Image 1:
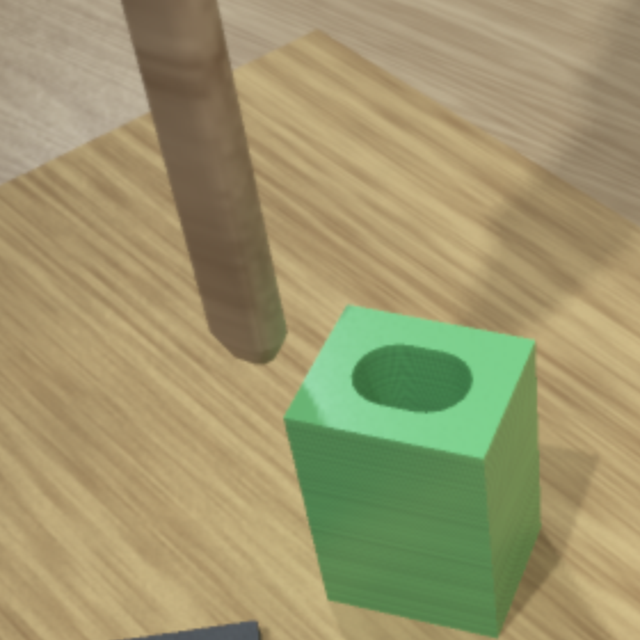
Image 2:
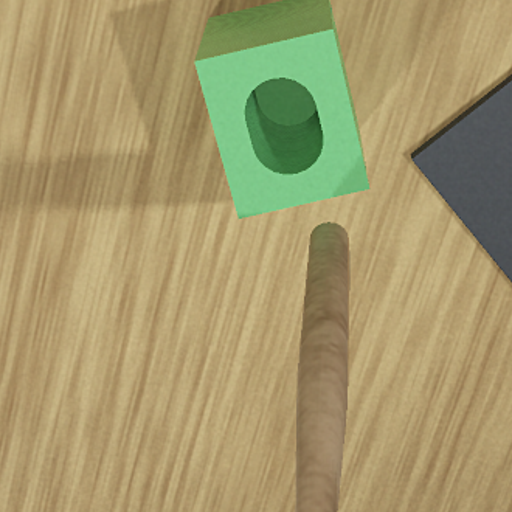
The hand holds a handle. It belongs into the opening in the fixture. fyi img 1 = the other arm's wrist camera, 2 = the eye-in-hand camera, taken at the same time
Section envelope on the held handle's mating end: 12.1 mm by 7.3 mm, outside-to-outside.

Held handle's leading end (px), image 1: (253, 352)
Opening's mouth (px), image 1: (412, 377)
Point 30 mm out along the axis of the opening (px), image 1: (388, 200)
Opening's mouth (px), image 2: (284, 127)
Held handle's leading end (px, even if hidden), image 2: (330, 244)
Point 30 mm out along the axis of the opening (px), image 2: (283, 175)
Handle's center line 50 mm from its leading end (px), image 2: (323, 366)
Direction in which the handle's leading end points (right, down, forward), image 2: [-0.01, -0.47, 0.89]
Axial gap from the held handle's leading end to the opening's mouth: 1.9 mm
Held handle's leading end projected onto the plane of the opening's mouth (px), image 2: (330, 241)
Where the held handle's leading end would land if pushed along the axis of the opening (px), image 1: (255, 362)
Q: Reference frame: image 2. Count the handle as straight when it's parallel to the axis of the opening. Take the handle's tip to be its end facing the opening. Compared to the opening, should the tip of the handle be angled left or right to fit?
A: Left.
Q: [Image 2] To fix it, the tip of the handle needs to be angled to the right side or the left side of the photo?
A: It needs to be angled to the left side.
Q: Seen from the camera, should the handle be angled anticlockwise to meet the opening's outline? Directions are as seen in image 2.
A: Yes
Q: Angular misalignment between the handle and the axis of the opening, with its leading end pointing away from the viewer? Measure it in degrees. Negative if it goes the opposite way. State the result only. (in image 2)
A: -2
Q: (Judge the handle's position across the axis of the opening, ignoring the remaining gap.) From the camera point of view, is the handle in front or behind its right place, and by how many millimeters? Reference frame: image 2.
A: Behind, 22.0 mm
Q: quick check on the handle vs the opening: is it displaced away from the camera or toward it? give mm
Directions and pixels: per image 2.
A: away from the camera, 22.0 mm
